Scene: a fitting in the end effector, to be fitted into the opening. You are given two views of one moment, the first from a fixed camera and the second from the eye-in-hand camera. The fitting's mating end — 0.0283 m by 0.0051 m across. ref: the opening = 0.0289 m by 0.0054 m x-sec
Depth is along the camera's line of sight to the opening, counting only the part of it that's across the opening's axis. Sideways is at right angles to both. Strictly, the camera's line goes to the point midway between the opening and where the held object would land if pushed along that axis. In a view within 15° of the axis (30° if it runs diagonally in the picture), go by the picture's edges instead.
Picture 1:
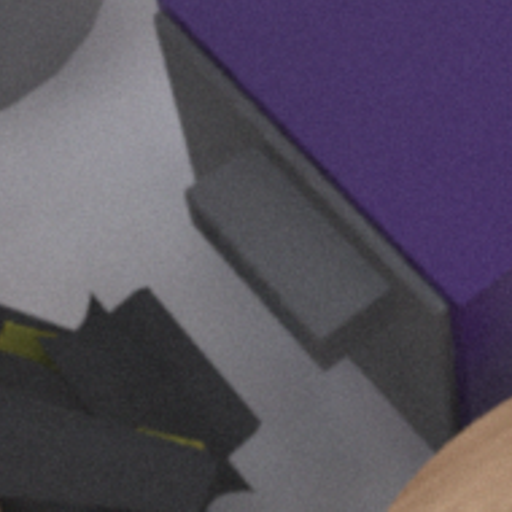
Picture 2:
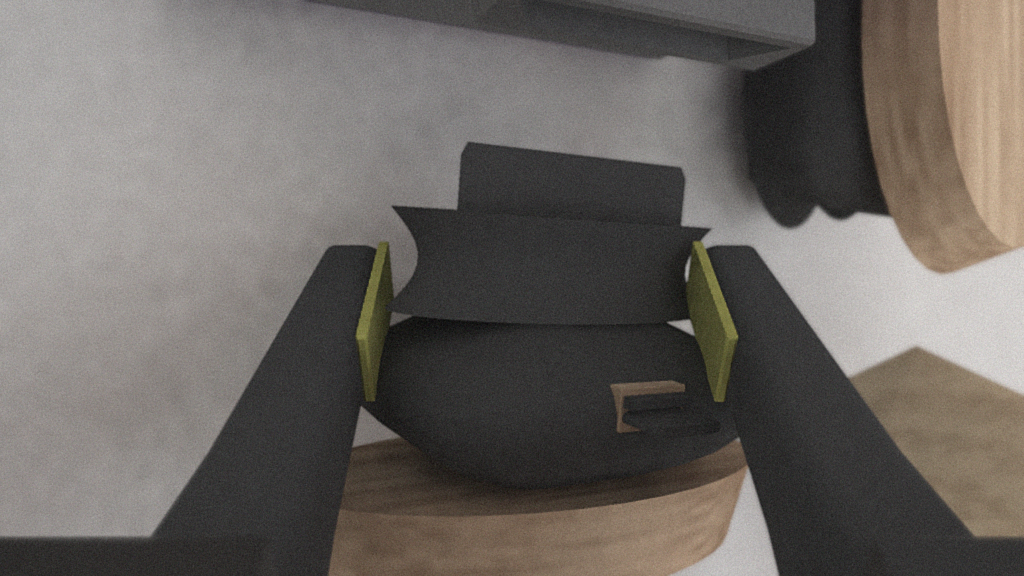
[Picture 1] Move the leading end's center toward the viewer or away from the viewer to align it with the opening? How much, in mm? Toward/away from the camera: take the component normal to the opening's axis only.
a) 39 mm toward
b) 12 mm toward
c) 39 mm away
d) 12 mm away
b

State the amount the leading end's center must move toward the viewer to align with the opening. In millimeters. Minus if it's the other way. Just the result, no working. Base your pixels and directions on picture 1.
12
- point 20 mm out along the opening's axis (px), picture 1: (130, 367)
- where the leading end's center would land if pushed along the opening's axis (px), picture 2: (569, 73)
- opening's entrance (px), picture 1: (251, 280)
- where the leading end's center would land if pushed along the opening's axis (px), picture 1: (257, 321)
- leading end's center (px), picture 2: (569, 155)
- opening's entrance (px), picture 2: (649, 34)

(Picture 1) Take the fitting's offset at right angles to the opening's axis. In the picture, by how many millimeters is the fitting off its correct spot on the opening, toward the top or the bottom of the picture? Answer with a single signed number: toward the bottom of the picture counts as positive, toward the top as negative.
+5 mm

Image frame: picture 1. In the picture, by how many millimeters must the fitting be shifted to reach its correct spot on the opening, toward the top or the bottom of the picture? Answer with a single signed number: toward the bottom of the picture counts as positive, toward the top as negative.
-5 mm
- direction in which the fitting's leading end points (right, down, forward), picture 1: [0.74, -0.60, 0.30]

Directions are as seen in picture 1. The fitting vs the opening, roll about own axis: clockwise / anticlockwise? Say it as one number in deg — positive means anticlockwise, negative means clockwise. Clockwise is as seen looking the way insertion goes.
-7

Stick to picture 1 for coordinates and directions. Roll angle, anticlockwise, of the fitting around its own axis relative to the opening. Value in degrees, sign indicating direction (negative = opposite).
-7
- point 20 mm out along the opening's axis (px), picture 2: (652, 251)

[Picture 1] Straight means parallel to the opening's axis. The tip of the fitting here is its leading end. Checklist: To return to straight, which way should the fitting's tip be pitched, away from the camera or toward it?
The tip should be pitched 9° away from the camera.
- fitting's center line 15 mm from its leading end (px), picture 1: (122, 430)

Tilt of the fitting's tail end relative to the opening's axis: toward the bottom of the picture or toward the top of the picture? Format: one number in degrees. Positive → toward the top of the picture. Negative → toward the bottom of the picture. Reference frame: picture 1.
-5

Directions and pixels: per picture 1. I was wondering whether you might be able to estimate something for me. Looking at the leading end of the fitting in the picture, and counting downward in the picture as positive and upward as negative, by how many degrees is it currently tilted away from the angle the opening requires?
-5°
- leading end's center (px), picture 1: (207, 357)
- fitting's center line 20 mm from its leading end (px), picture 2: (554, 344)

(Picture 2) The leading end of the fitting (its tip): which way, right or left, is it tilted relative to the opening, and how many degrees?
Right, 5°

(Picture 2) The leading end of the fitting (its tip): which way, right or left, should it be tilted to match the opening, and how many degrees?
Left, 5°
